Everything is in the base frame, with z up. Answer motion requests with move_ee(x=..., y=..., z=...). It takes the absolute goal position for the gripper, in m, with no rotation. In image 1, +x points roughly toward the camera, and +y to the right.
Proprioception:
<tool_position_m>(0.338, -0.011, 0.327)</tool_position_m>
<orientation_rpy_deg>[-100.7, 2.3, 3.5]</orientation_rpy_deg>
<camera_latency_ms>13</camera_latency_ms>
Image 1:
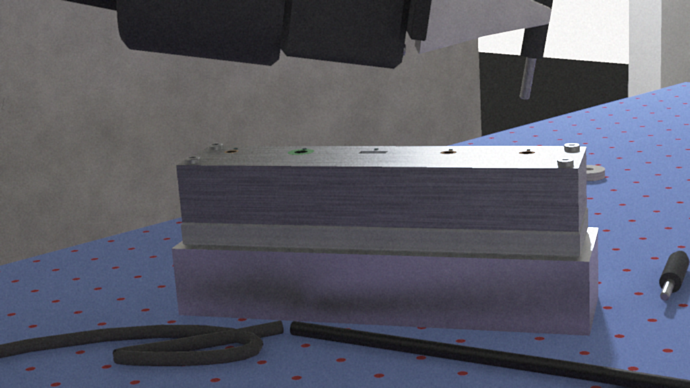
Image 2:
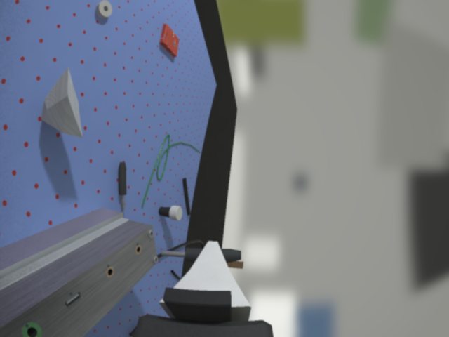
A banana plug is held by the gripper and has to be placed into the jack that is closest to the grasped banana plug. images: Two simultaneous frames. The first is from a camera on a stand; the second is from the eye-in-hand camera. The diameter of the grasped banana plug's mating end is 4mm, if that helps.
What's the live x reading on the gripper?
0.338

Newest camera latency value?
13 ms
